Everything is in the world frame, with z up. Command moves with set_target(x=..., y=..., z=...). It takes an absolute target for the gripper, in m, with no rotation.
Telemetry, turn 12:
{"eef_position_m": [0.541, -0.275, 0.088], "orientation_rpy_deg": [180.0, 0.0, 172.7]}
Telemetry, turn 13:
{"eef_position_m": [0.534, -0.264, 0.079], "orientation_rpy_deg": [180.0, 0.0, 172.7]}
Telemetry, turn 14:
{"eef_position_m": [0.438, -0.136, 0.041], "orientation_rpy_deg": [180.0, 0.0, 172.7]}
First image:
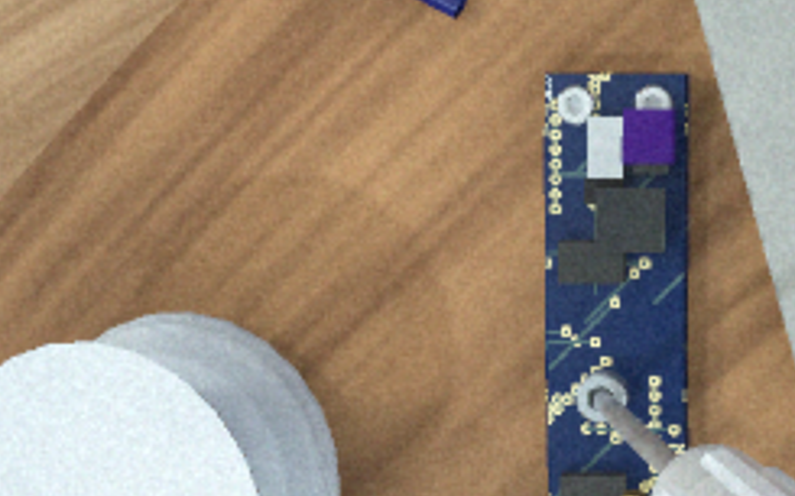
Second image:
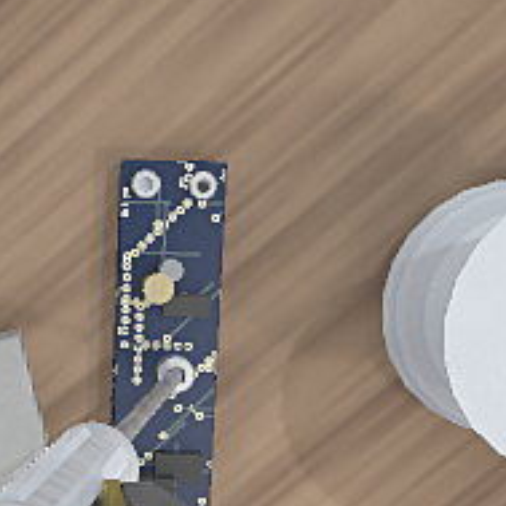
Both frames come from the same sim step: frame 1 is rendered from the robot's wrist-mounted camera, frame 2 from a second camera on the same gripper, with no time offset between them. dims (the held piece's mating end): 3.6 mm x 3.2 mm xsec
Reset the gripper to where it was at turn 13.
set_target(x=0.534, y=-0.264, z=0.079)
